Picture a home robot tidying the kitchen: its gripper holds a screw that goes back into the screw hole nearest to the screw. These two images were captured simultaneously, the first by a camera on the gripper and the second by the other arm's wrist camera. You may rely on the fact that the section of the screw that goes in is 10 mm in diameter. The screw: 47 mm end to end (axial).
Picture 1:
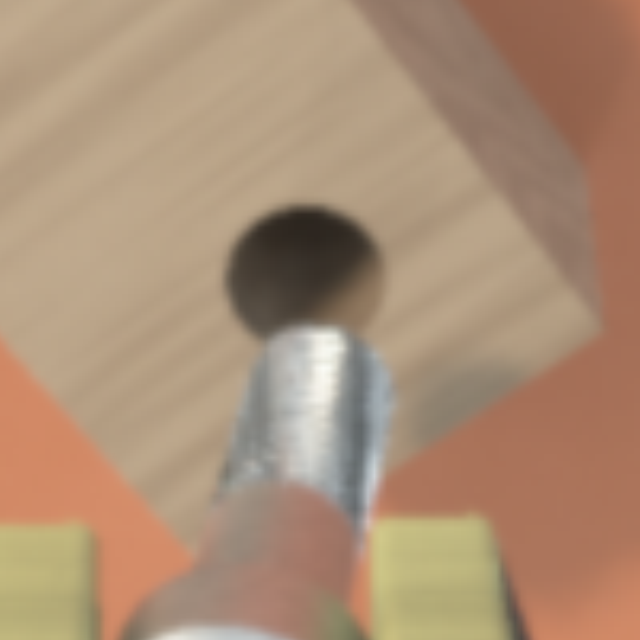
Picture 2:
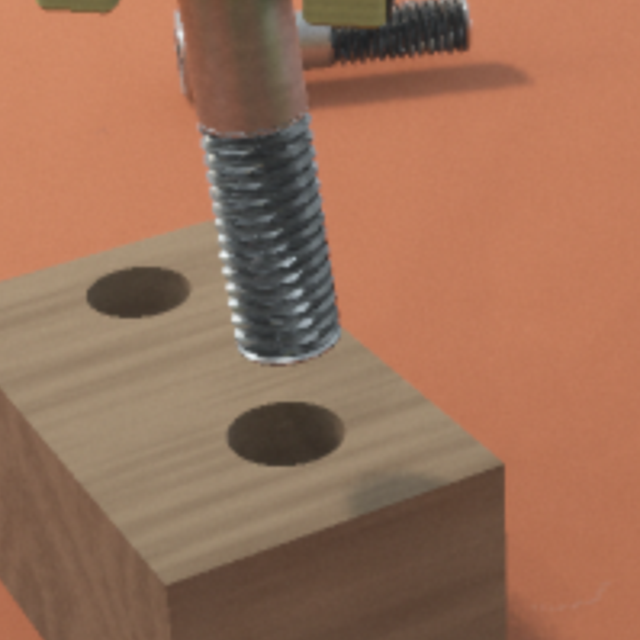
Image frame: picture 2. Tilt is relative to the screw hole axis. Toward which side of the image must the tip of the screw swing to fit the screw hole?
Left
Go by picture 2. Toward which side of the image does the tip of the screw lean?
Right
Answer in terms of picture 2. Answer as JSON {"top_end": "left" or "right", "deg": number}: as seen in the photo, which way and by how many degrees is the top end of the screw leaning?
{"top_end": "left", "deg": 5}
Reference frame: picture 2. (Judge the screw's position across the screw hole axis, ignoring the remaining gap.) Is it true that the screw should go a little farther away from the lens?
Yes
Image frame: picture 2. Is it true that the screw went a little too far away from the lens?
No
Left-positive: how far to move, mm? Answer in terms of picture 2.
0.9 mm
